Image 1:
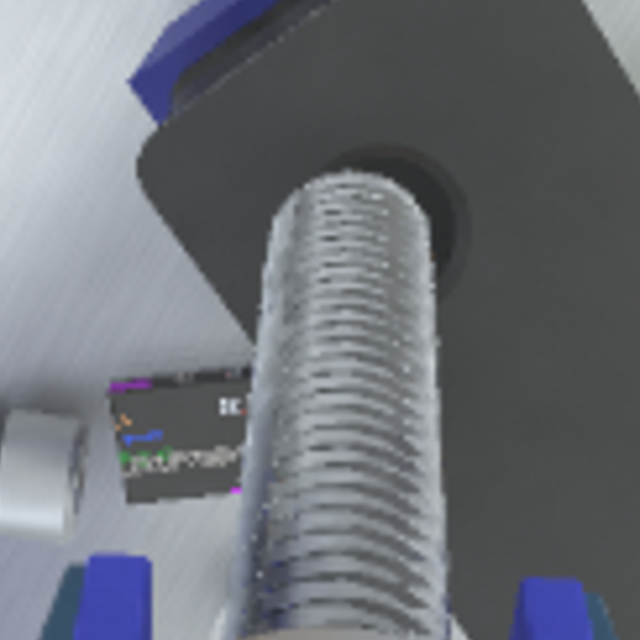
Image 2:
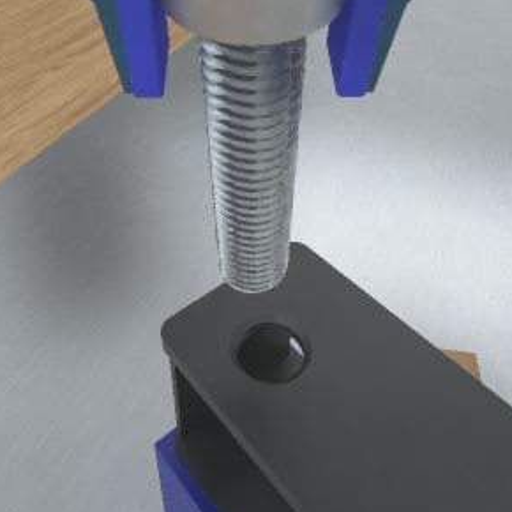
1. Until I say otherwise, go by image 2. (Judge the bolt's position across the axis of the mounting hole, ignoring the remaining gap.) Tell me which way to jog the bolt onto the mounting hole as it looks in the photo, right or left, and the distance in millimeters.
Right, 6.0 millimeters

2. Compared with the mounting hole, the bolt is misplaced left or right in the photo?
Left

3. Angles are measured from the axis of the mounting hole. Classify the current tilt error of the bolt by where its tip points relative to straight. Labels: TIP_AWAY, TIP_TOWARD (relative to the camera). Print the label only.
TIP_AWAY

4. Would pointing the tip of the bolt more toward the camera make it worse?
No

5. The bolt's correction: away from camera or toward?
Toward the camera.

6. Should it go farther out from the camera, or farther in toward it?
Farther in toward the camera, 4.9 mm.
